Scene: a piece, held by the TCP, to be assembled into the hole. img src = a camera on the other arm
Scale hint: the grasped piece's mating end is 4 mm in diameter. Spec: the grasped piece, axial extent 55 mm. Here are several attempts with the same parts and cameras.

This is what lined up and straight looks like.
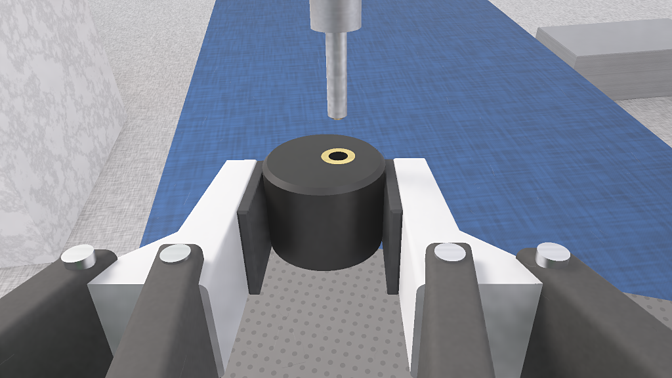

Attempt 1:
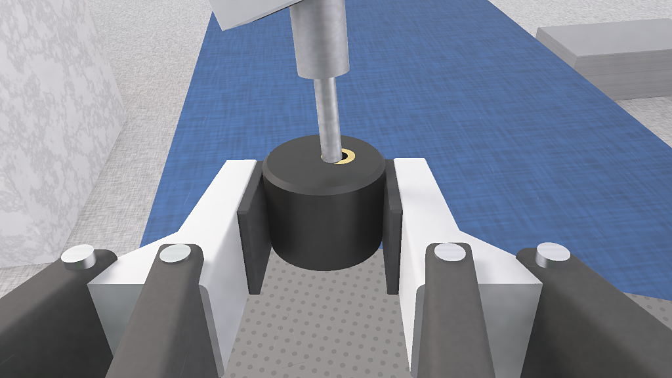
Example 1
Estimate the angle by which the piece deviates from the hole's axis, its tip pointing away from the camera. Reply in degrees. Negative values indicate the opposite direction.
-2

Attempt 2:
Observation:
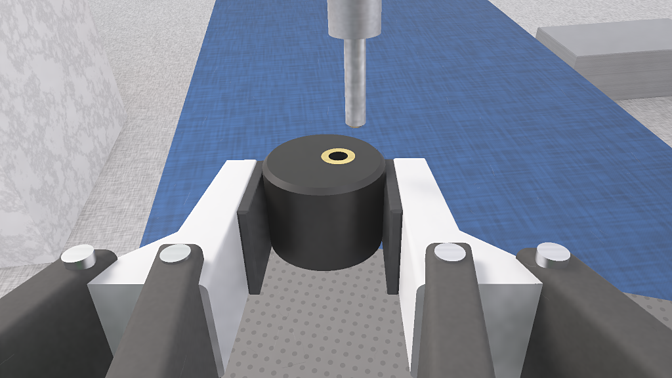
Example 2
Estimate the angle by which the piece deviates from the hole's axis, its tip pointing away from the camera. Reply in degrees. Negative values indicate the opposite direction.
+1

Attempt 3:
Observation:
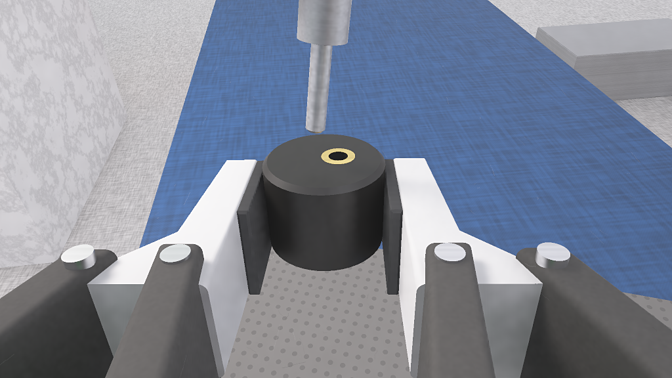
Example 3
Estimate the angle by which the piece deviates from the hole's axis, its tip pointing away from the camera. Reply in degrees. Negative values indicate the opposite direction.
-3

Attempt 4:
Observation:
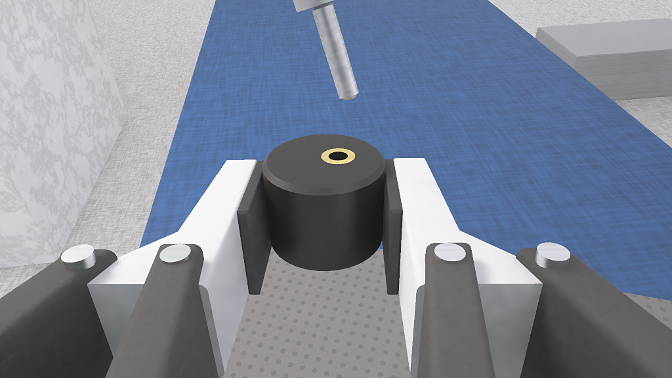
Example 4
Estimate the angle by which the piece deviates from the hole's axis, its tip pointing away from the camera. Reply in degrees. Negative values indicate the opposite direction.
-8

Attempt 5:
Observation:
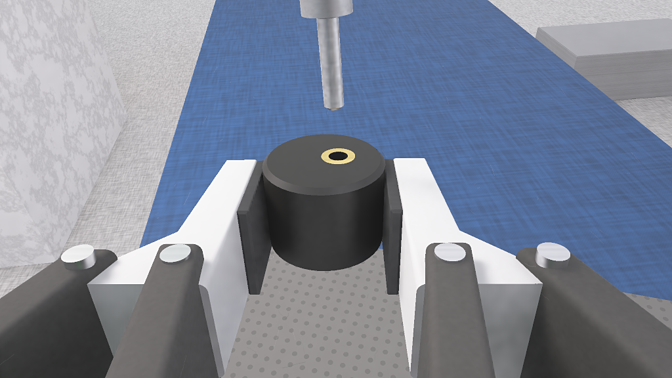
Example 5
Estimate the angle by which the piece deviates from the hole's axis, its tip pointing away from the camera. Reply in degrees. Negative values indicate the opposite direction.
-2

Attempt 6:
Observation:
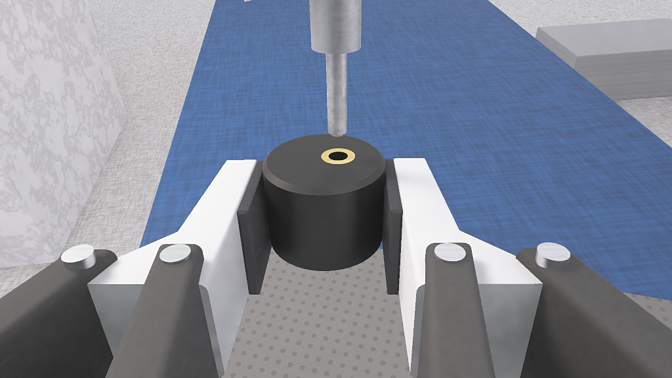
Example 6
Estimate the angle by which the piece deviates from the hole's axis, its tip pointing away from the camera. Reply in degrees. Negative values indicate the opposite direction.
0

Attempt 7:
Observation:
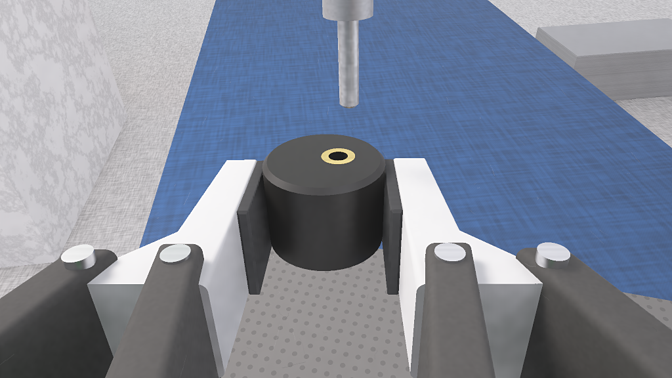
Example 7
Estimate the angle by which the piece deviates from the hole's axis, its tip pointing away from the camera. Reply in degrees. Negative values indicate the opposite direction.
+1
